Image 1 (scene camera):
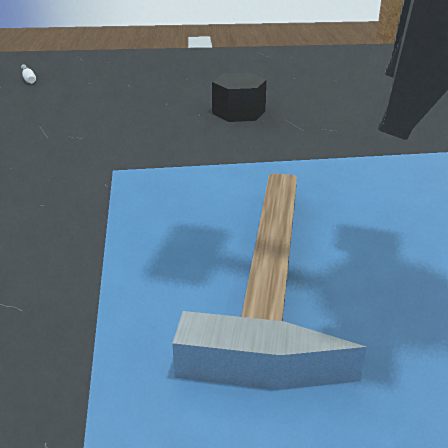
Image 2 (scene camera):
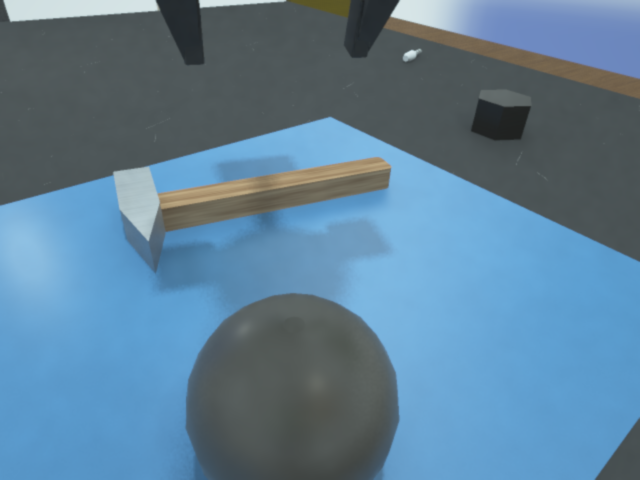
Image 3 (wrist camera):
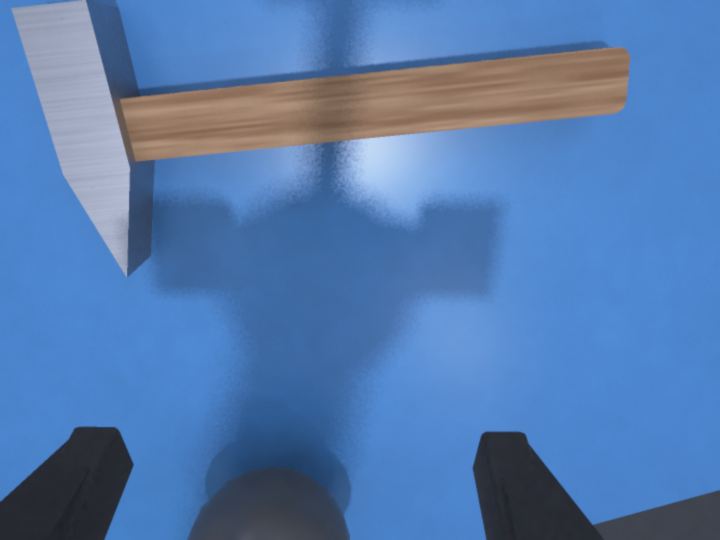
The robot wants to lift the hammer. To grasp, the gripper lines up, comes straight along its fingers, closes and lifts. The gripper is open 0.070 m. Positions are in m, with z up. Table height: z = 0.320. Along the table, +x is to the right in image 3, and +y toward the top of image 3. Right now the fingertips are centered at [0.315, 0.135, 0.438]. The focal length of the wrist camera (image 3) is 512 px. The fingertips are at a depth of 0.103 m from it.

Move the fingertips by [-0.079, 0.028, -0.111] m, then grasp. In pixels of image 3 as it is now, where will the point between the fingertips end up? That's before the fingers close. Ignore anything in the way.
[121, 188]

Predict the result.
It's held firmly, and lifts cleanly.

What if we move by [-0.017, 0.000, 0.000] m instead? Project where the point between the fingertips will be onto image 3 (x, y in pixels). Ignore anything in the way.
[219, 448]

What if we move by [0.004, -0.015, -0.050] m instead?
[332, 373]

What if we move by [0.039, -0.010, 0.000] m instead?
[490, 486]

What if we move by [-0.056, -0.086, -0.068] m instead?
[183, 503]

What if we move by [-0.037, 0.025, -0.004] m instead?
[108, 330]

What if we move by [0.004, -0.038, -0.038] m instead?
[334, 462]

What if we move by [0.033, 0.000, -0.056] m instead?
[431, 320]

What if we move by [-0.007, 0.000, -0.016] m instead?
[277, 399]
